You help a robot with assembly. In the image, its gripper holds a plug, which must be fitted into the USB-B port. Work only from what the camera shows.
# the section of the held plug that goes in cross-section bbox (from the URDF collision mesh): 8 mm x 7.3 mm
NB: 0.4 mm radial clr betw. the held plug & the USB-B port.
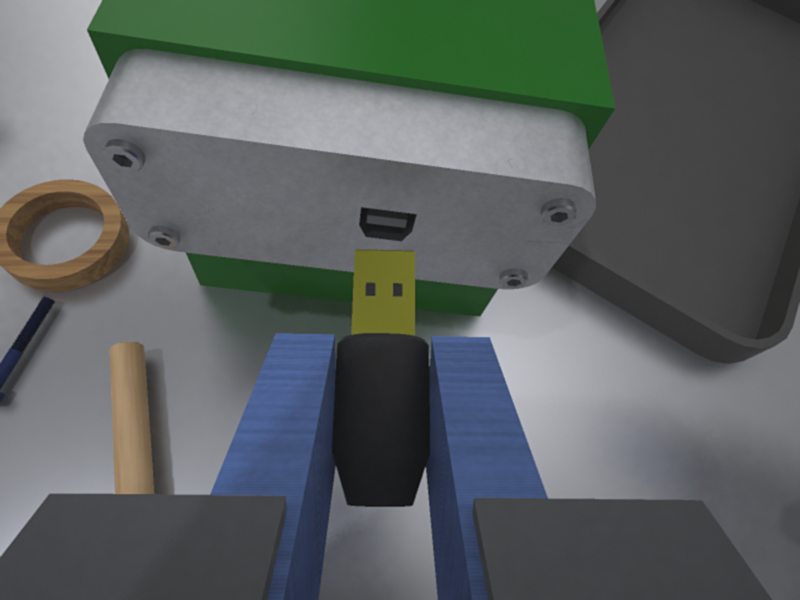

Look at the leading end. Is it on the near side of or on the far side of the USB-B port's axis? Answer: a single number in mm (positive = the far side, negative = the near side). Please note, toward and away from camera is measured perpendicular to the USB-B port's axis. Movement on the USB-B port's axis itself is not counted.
-6.8
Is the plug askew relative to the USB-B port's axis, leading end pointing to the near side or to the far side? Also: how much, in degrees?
9° to the near side
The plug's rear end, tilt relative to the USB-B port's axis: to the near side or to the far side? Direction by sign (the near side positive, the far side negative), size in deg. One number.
-9
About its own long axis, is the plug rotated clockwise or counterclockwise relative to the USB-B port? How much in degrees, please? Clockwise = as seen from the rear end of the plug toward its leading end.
5° counterclockwise
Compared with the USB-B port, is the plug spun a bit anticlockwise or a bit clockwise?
anticlockwise
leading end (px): (384, 259)
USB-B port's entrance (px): (386, 225)
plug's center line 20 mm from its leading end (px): (381, 405)
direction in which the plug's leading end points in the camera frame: [0.01, -0.95, 0.32]
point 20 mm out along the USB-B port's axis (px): (376, 340)
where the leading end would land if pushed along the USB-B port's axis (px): (389, 199)
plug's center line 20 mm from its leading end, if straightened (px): (373, 399)
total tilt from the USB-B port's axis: 9°
